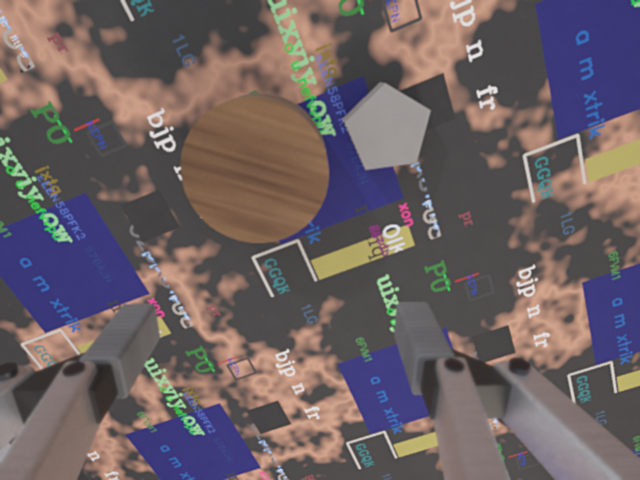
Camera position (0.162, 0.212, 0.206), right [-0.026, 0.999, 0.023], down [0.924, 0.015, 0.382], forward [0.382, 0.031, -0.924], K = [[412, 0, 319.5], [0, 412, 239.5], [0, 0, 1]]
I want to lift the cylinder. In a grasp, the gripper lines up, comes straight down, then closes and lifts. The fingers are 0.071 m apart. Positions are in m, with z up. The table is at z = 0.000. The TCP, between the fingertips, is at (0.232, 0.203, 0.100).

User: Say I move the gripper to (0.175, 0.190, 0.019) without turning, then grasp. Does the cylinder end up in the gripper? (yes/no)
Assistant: no

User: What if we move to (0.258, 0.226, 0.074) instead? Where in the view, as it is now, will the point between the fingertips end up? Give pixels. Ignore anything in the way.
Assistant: (341, 341)

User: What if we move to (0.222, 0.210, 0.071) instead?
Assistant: (302, 253)
